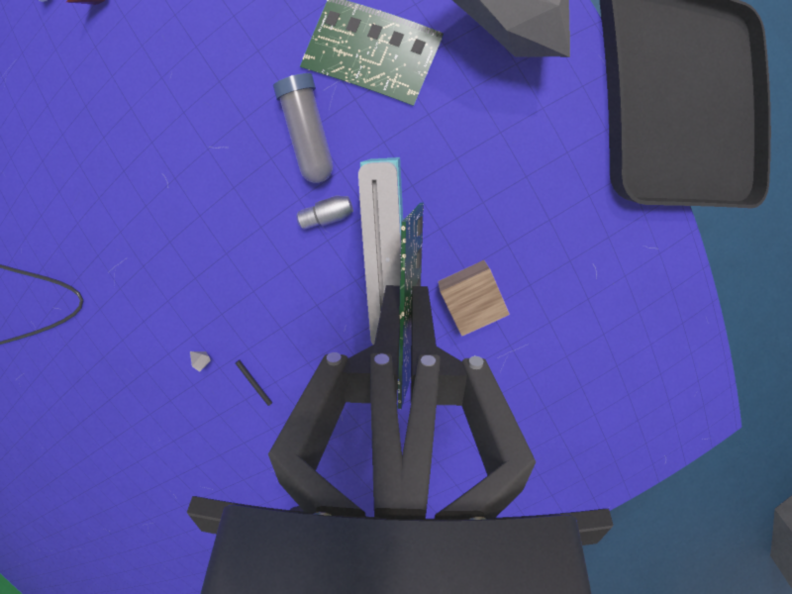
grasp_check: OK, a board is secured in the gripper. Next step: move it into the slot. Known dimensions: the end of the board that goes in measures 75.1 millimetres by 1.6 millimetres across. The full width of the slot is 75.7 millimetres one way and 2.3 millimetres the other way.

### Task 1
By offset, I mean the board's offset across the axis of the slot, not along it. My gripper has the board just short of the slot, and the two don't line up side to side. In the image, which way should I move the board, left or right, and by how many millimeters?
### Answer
Left, 19.7 mm
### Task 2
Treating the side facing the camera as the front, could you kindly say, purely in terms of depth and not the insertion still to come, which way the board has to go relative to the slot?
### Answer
Toward the front
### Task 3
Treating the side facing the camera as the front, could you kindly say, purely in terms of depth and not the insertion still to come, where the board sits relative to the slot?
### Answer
Behind it
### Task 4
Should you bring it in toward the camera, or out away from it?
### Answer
In toward the camera
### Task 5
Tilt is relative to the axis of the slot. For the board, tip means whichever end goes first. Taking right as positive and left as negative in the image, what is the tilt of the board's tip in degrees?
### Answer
9°
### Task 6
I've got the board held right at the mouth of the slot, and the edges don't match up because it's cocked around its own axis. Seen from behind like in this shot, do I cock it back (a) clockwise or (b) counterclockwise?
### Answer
b
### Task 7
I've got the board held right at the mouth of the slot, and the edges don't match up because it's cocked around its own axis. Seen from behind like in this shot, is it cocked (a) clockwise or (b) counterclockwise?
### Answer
a
